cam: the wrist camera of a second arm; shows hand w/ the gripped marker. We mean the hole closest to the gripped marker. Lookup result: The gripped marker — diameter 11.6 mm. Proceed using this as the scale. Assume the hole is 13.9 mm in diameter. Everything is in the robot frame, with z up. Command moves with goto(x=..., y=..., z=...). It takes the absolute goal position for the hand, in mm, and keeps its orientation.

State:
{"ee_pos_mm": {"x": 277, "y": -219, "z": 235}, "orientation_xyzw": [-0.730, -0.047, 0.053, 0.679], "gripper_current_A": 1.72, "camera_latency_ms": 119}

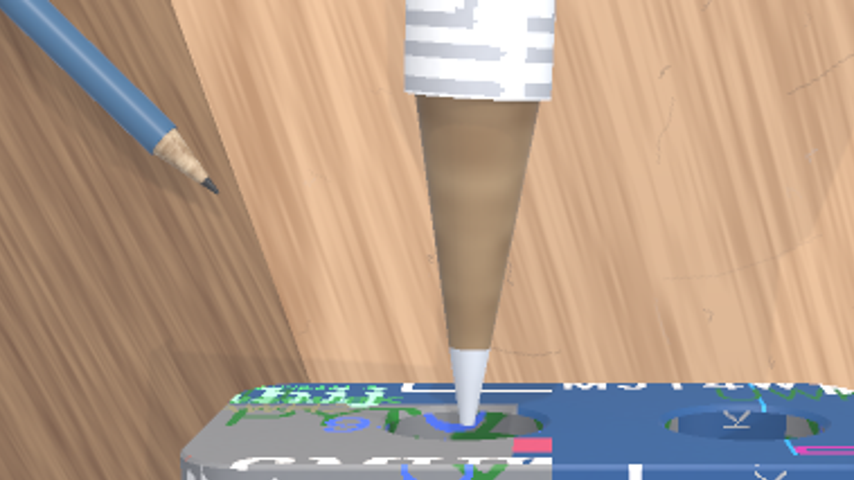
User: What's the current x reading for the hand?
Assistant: 277
